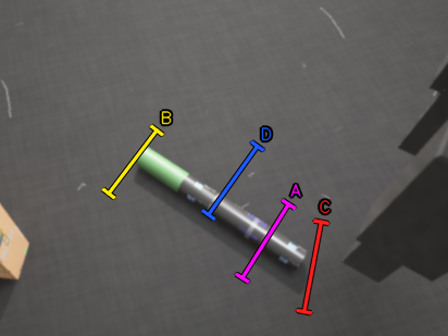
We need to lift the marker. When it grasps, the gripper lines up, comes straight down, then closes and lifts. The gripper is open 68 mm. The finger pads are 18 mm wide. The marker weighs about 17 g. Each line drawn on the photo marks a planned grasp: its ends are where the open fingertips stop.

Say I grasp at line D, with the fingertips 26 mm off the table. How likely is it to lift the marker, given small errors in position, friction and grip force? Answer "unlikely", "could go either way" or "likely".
unlikely
